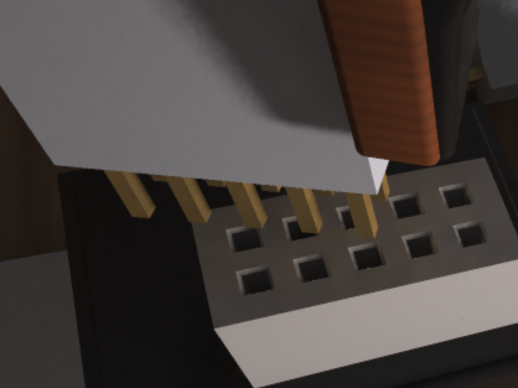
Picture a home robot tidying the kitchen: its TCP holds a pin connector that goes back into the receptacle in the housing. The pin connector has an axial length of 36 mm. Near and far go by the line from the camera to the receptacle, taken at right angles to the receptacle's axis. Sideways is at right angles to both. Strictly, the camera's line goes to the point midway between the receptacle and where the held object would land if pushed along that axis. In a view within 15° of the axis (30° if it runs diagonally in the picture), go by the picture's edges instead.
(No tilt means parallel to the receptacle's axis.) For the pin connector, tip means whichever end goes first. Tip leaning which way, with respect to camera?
Toward the camera.
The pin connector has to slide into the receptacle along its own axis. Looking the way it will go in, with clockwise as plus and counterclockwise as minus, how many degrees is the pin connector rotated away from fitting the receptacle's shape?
+25°
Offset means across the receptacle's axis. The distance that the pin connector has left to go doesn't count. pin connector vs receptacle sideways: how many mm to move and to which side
11 mm, right
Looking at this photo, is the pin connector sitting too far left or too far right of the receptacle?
It's sitting too far left.
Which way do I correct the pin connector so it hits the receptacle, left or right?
right
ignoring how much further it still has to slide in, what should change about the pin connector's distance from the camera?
make it closer
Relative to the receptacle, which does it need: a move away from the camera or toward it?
toward
